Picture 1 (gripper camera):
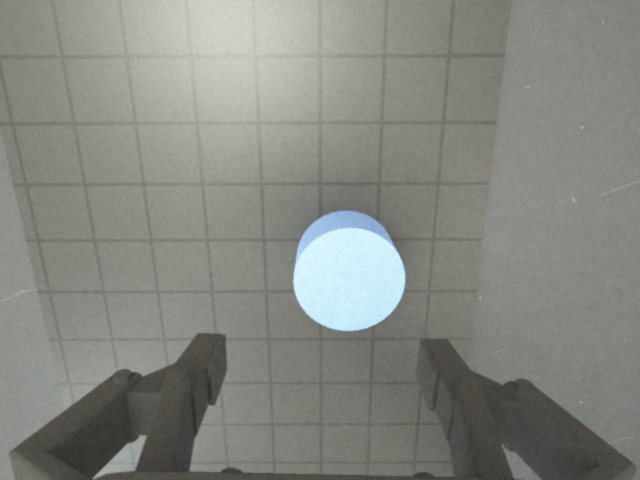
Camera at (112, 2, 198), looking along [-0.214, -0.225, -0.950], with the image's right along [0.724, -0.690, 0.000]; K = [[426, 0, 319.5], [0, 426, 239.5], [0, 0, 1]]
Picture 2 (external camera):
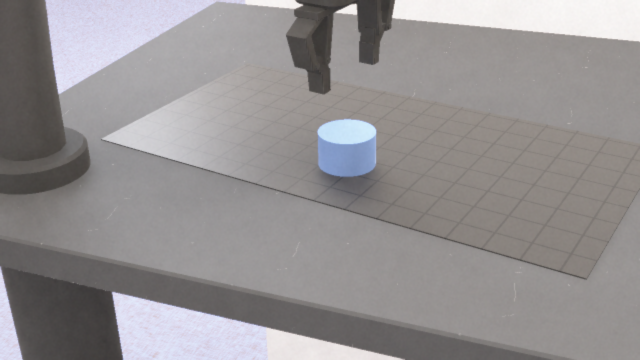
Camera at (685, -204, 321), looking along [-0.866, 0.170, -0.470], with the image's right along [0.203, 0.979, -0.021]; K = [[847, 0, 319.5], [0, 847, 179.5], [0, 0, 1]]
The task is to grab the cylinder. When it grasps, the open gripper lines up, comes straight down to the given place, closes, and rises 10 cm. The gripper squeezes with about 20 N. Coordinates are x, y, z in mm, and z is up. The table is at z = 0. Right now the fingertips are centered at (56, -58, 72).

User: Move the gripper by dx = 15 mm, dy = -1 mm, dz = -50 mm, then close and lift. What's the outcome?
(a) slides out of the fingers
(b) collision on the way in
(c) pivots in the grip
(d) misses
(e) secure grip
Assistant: e

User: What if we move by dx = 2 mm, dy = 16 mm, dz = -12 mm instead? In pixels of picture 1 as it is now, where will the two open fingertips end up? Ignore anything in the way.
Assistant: (204, 302) and (385, 306)

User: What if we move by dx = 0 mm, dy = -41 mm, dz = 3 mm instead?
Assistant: (310, 430) and (493, 434)

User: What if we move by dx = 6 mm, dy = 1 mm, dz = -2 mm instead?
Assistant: (237, 336) and (429, 341)

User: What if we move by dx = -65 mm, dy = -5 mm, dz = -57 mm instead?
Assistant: (170, 372) and (299, 375)
